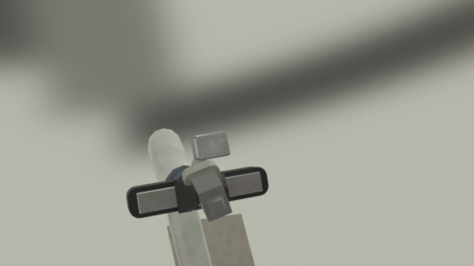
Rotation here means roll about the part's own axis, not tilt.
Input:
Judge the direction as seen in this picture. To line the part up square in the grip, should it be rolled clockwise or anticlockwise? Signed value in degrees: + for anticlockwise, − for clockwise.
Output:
-14
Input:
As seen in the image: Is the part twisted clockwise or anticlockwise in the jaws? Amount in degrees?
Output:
Anticlockwise, 14°
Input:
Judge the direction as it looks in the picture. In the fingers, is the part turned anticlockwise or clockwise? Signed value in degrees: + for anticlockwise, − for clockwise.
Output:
14
